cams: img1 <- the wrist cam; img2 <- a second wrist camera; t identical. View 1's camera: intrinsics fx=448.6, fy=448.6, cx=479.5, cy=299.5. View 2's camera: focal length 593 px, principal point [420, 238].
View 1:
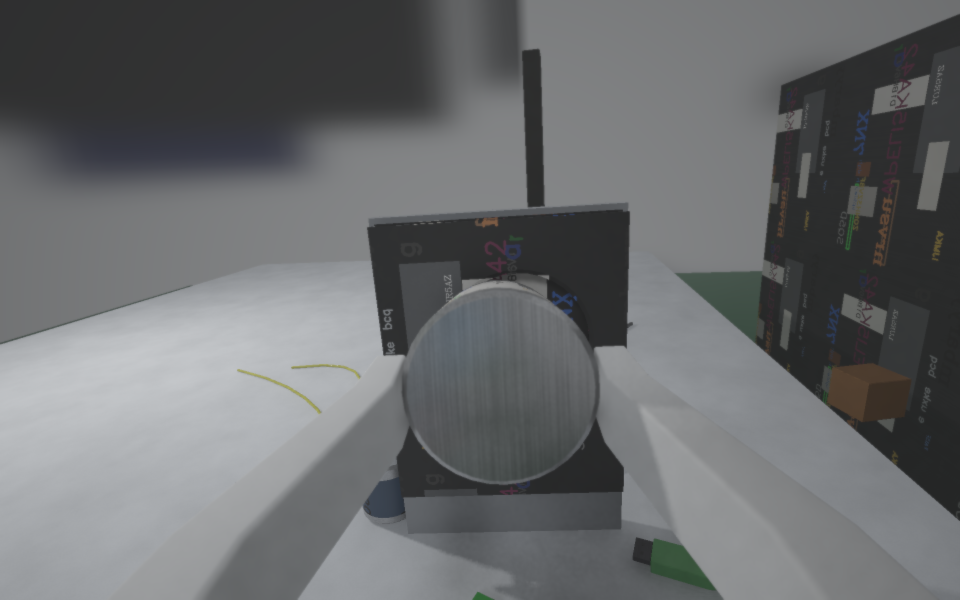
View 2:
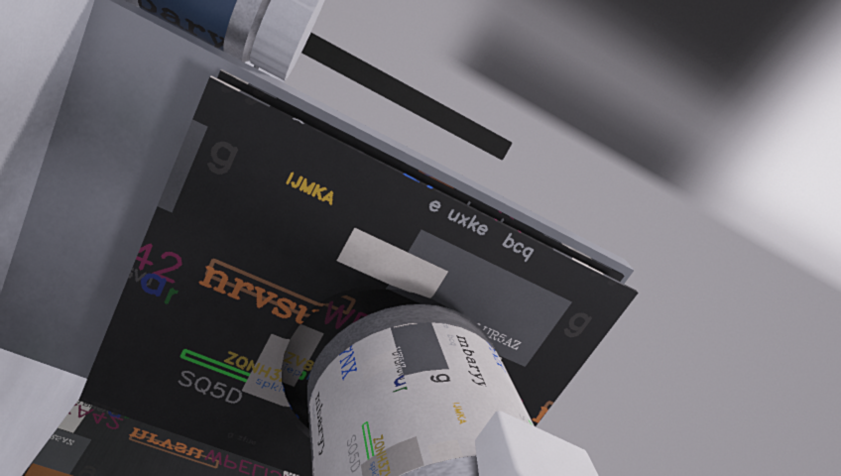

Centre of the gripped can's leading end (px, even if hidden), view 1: [499, 345]
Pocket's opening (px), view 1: [518, 342]
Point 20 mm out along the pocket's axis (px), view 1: [520, 358]
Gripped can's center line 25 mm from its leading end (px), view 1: [499, 357]
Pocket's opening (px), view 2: [382, 378]
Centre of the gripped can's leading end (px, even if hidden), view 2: [403, 379]
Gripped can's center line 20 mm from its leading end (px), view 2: [416, 425]
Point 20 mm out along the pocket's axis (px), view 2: [383, 418]
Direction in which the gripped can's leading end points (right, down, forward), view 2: [-0.22, -0.48, 0.85]
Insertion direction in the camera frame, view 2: [-0.07, -0.41, 0.91]
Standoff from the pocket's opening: 9.9 mm
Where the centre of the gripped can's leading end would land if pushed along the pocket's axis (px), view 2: [402, 360]
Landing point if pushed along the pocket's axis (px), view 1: [499, 338]
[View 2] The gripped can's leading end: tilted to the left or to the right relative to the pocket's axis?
Left
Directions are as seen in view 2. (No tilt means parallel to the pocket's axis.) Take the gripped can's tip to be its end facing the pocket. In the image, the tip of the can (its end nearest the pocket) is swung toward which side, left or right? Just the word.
left
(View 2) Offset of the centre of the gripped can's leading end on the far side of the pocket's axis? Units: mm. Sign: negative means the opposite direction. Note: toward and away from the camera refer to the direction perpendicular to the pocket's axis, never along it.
-6.8
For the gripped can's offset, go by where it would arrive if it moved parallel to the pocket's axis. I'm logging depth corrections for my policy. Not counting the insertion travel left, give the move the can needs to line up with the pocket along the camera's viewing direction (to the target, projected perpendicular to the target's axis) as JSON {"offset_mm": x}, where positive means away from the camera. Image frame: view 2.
{"offset_mm": 6.8}
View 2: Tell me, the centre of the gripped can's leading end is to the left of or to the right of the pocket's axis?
Right
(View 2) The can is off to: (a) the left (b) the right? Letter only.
b
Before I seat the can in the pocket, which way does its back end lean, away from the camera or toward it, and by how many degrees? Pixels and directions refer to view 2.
Away from the camera, by 6 degrees.
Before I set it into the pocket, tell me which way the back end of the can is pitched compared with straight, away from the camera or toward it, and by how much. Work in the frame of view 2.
Away from the camera by 6°
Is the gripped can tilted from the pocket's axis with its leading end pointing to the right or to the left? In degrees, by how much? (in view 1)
Left, 1°
